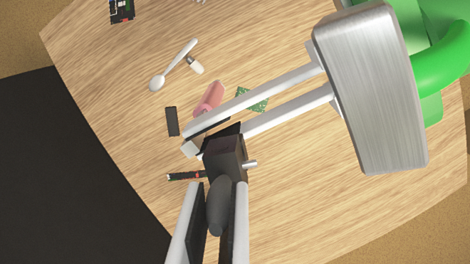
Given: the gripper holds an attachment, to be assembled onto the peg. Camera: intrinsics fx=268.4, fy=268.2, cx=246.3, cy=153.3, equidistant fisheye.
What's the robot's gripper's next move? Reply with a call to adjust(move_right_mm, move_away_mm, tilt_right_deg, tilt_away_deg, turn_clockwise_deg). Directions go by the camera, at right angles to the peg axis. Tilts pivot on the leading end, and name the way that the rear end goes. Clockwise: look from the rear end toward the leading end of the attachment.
adjust(-22.1, 7.3, 3, 3, -23)
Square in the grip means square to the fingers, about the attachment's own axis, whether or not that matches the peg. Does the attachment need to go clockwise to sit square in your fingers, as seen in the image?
Yes
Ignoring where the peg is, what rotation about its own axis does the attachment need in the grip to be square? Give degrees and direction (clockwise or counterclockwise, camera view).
12° clockwise
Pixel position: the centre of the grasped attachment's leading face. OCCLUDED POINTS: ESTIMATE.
(231, 149)
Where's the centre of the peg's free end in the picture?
(189, 149)
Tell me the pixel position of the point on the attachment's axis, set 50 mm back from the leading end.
(221, 198)
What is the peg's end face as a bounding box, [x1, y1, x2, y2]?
[179, 139, 200, 159]
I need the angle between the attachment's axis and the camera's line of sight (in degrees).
22 deg
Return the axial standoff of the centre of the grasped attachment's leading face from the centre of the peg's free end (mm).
1 mm
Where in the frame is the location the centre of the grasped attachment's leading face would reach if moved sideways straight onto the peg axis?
(189, 150)
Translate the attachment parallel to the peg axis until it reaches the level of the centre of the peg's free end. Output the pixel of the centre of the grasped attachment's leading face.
(231, 148)
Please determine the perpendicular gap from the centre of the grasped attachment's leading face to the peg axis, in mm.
23 mm
